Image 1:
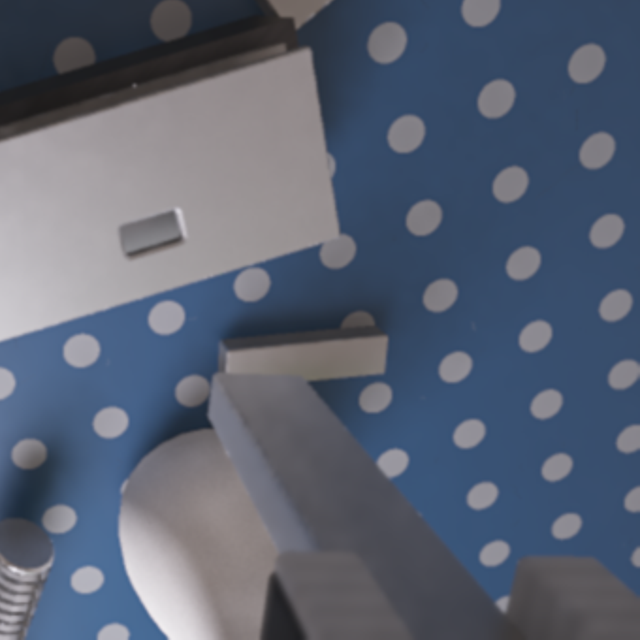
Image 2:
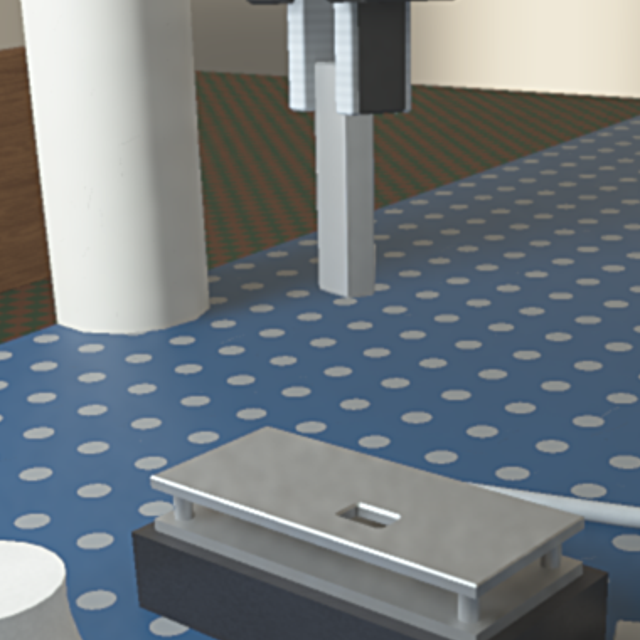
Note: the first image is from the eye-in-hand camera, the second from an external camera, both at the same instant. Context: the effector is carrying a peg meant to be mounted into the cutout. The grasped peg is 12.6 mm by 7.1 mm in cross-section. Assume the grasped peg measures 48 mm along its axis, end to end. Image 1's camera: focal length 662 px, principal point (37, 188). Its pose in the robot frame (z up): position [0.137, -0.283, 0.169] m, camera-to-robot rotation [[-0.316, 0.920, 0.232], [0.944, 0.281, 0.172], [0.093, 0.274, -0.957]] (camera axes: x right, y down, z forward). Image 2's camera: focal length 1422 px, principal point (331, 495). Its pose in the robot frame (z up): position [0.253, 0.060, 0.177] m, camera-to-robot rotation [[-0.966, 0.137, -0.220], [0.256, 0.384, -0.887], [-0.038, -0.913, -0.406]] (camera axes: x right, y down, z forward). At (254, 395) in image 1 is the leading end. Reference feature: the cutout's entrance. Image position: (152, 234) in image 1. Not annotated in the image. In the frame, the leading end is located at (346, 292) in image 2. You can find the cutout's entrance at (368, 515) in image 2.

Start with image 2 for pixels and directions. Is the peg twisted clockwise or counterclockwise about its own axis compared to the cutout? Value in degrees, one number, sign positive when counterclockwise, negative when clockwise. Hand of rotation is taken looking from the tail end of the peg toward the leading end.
-19.1
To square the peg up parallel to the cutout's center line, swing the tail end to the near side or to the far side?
near side
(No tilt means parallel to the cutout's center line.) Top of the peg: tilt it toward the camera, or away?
Toward
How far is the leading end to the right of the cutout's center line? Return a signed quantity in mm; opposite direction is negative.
-3.2
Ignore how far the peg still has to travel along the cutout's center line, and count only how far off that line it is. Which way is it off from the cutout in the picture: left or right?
Left
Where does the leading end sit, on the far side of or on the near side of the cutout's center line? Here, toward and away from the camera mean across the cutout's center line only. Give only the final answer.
near side
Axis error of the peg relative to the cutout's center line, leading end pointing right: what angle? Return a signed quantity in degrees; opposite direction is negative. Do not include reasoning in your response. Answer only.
-1.0
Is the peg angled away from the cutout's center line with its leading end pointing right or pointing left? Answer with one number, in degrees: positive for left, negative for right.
1.0
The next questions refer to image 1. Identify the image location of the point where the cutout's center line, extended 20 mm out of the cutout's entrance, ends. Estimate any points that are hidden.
(180, 270)
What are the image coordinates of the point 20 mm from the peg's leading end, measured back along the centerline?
(318, 491)
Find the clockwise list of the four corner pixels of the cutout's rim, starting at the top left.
(119, 227), (177, 209), (185, 241), (127, 258)
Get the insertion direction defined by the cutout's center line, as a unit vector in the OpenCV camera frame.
[-0.09, -0.27, 0.96]
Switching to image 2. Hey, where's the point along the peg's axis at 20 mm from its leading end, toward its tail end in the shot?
(345, 199)
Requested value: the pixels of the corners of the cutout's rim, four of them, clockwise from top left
(336, 514), (357, 503), (400, 516), (379, 528)
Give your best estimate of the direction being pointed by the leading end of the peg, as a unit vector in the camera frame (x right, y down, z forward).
[0.02, 0.95, 0.33]
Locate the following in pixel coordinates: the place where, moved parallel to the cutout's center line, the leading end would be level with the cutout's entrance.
(354, 520)
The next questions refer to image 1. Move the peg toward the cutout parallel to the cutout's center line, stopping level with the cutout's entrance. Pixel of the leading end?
(152, 251)
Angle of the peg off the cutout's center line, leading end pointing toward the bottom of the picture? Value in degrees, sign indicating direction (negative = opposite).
3.6
